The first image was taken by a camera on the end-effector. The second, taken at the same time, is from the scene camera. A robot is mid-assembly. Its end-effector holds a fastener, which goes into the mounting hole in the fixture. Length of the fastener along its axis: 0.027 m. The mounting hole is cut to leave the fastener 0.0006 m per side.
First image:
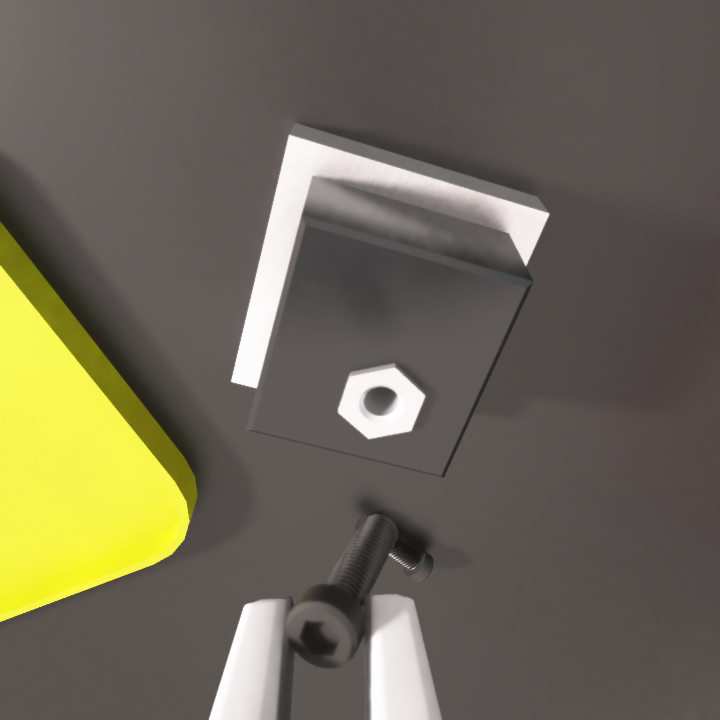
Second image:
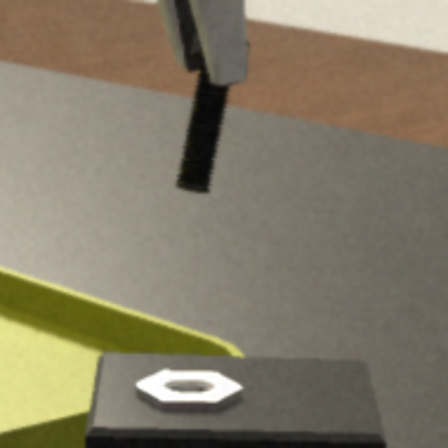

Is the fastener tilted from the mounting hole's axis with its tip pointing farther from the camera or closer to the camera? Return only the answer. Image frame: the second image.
Closer
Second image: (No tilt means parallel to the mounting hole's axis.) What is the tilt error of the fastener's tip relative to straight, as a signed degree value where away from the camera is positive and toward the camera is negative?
-20°
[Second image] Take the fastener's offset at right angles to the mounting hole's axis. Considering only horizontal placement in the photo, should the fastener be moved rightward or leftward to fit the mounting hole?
It should be moved rightward.
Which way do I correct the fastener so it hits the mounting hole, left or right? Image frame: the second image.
right
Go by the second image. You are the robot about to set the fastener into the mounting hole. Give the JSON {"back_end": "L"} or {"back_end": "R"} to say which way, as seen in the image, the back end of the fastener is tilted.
{"back_end": "R"}
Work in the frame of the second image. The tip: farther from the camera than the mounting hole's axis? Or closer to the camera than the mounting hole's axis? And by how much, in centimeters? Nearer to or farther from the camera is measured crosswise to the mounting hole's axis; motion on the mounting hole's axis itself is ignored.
Farther, 0.03 cm
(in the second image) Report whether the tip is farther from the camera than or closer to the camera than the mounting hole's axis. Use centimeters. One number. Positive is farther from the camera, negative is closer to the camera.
0.03
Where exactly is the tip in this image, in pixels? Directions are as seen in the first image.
(380, 530)
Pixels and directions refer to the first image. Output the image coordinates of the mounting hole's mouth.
(381, 404)
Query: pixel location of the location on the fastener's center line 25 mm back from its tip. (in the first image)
(324, 629)
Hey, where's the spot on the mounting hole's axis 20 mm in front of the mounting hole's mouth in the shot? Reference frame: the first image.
(382, 468)
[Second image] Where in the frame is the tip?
(192, 189)
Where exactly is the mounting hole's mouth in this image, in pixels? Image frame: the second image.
(189, 385)
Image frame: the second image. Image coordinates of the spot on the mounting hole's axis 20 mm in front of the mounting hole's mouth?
(194, 272)
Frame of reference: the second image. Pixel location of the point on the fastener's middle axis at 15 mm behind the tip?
(209, 103)
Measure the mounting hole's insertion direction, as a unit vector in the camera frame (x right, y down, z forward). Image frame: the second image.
[-0.09, 0.98, 0.20]
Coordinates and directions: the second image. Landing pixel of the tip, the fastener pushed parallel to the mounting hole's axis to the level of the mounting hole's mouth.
(183, 385)
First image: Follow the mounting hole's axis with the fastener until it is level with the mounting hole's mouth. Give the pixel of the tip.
(378, 408)
